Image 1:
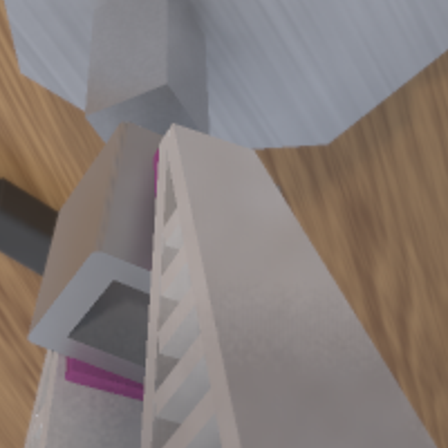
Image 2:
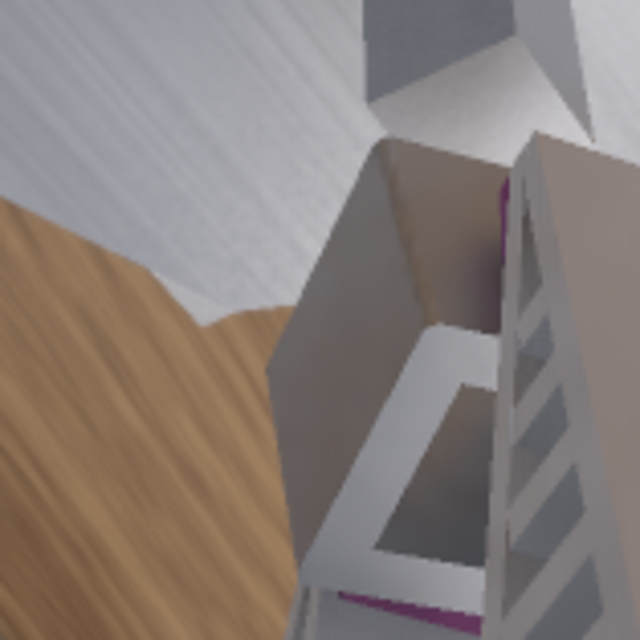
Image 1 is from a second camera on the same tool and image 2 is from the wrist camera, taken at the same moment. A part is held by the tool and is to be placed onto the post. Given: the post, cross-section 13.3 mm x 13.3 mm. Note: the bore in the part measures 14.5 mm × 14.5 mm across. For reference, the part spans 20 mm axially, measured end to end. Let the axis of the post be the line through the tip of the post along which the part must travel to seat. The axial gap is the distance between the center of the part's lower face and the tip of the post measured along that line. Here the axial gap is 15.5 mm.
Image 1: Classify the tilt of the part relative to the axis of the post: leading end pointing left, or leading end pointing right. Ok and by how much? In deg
7.5° right
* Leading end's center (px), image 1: (166, 199)
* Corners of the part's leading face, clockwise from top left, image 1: (123, 117), (285, 185), (205, 272), (57, 212)
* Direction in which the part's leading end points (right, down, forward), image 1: [0.17, -0.66, 0.73]
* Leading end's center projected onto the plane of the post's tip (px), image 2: (448, 148)
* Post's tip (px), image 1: (148, 131)
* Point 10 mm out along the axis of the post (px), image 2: (491, 214)
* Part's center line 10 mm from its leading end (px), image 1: (156, 262)
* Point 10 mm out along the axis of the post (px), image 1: (147, 181)
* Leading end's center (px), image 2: (460, 289)
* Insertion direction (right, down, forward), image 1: [0.04, -0.61, 0.79]
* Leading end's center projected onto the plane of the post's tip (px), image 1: (166, 120)

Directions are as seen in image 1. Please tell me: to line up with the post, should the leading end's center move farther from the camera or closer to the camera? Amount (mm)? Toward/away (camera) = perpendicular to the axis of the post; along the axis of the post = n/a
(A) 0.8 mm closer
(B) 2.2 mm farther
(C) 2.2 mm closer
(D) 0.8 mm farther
B

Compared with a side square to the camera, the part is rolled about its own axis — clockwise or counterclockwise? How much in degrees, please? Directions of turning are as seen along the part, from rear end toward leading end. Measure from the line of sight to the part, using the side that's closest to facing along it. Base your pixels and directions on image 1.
19.3° clockwise
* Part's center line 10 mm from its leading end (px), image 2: (487, 383)
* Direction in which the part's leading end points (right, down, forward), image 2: [-0.17, -0.50, 0.85]

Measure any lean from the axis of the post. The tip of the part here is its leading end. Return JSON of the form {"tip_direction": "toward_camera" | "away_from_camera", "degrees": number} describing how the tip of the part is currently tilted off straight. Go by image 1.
{"tip_direction": "toward_camera", "degrees": 4.9}
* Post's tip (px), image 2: (482, 126)
